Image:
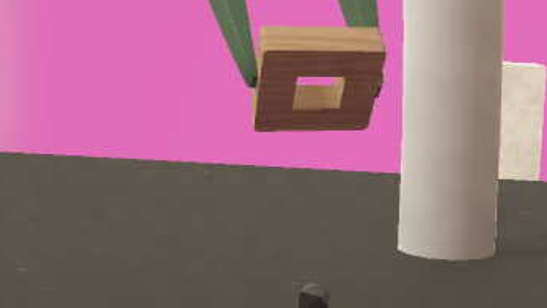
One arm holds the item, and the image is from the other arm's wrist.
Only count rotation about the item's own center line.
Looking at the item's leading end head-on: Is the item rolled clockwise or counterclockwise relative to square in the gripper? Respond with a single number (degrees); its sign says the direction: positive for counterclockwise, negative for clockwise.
6.6
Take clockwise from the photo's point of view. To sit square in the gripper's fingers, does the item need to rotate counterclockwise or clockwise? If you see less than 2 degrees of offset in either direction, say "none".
clockwise
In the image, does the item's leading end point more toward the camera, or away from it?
toward
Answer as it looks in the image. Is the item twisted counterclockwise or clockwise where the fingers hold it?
counterclockwise
